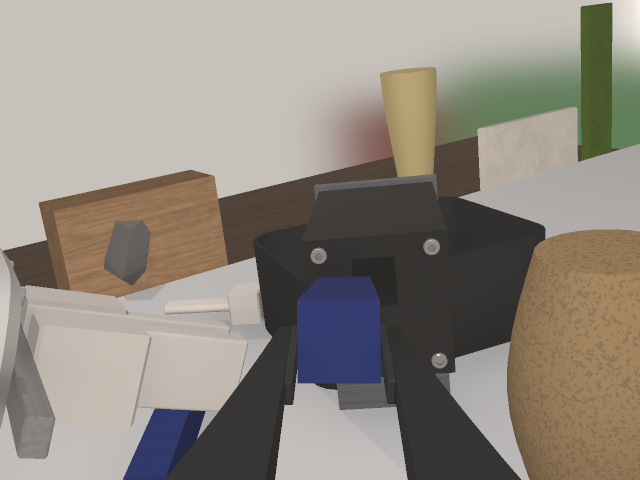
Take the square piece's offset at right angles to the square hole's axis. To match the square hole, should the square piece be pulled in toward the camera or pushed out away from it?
Pulled in
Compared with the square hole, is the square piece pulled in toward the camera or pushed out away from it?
Pushed out
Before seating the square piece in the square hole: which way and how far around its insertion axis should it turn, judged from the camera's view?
counterclockwise 5°
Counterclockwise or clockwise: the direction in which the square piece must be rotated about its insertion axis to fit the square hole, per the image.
counterclockwise
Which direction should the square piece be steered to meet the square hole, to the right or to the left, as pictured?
It should be steered to the right.
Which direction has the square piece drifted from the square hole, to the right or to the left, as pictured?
It has drifted to the left.
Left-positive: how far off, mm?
8 mm
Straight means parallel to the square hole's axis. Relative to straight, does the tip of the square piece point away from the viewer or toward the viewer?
away
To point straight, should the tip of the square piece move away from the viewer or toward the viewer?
toward
